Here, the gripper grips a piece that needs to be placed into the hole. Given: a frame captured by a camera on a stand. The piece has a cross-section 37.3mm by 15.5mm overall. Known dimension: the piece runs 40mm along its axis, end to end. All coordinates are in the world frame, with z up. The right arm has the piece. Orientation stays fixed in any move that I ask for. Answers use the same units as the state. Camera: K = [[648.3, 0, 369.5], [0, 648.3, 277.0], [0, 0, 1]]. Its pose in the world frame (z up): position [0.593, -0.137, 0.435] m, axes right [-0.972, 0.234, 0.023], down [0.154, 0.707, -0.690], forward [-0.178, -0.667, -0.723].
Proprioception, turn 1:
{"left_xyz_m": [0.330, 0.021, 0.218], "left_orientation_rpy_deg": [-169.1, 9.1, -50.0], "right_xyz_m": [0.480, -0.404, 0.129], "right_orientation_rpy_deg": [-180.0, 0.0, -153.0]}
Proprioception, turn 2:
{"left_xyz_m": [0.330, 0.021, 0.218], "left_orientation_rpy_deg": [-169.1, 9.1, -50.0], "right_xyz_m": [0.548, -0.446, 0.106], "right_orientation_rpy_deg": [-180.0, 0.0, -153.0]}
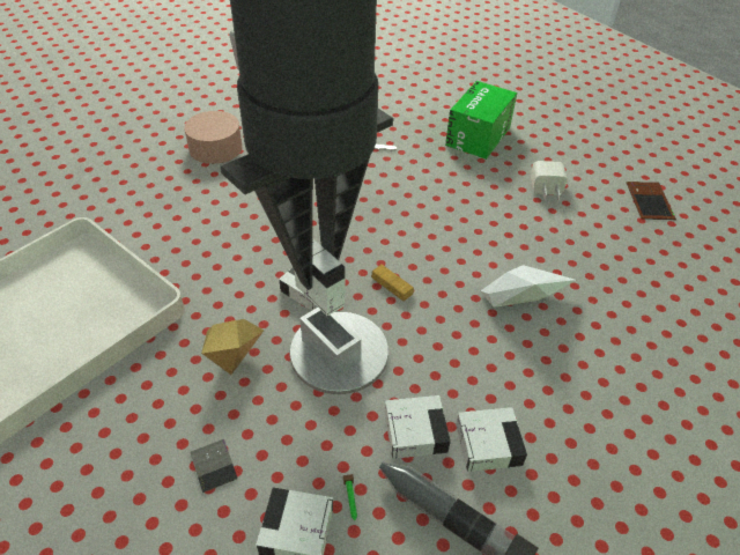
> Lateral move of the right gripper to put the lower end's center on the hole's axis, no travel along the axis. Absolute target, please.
[0.542, -0.442, 0.106]
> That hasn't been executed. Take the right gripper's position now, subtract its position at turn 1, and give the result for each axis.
[0.068, -0.042, -0.023]
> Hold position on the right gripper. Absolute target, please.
[0.548, -0.446, 0.106]
